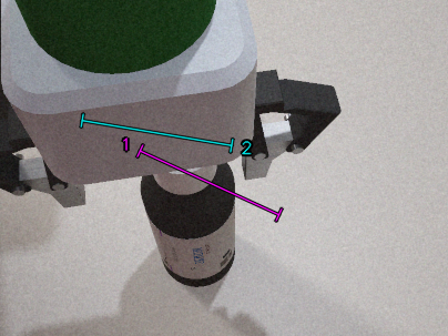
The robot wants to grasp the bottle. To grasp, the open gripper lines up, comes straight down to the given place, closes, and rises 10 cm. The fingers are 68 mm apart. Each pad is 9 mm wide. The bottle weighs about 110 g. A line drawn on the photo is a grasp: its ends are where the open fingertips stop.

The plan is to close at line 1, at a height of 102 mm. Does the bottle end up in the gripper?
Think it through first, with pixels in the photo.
Open fingertips: (140, 150) and (278, 214)
Way in: clear.
The fingers overlap it by 21 mm from their tips.
Width at the pads: 31 mm
Once gripped, the pads press on it head-on.
Weight: about 110 g
Center of mass: (192, 214), 1 mm horizontally from the middle of where it's gripped
The pads can hold that.
Answer: Yes.
